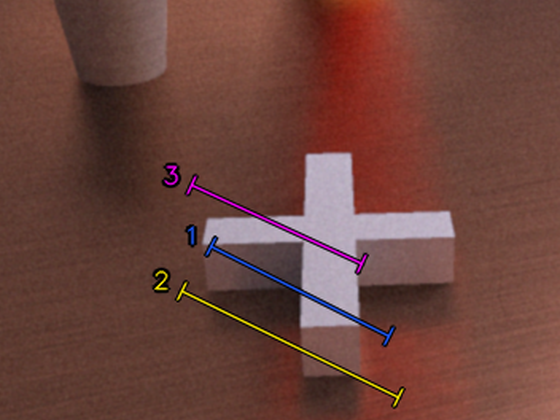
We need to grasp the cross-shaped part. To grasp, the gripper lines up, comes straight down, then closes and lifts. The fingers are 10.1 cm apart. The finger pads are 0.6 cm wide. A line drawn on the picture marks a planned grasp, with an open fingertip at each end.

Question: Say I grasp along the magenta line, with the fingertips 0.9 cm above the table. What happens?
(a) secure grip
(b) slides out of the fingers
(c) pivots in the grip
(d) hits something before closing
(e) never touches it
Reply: d
